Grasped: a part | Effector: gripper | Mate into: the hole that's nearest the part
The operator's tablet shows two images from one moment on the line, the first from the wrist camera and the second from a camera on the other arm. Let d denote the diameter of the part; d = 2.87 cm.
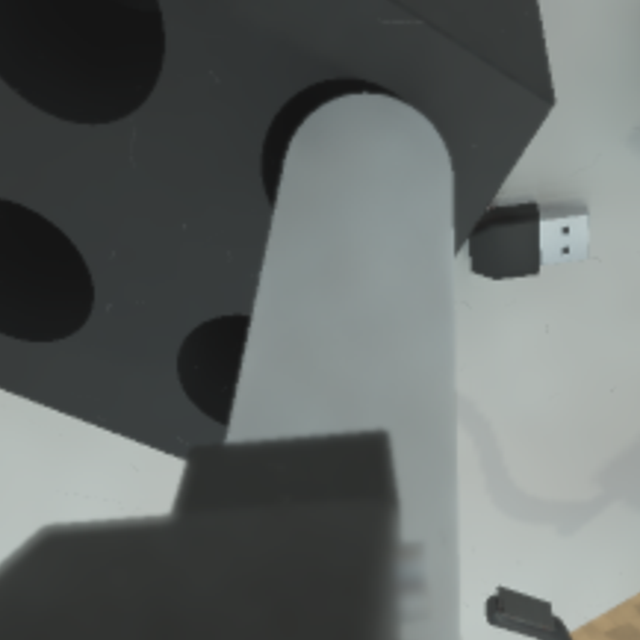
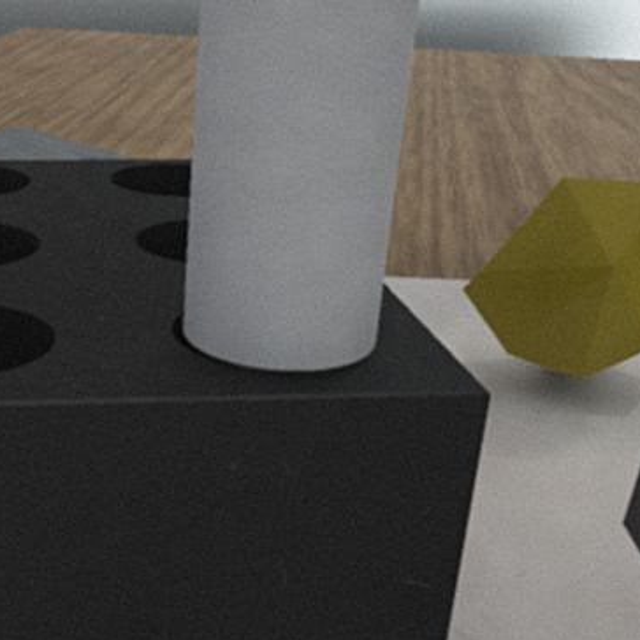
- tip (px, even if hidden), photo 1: (368, 182)
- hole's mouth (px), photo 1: (349, 176)
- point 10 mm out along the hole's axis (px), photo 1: (345, 206)
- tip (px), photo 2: (277, 339)
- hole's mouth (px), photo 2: (269, 332)
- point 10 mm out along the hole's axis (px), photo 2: (274, 269)
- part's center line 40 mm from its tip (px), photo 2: (302, 66)
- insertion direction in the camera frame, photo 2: [-0.02, 0.90, 0.43]
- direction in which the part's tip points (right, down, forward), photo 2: [-0.02, 0.90, 0.43]
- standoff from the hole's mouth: 0.1 mm
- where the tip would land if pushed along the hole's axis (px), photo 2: (277, 339)
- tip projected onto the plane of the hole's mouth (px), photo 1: (368, 182)

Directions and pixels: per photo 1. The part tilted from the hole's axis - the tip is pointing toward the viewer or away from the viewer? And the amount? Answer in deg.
0°

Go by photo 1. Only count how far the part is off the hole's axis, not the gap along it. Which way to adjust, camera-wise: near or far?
Near.

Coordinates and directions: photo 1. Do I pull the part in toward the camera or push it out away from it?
Pull it in toward the camera, 0.6 mm.
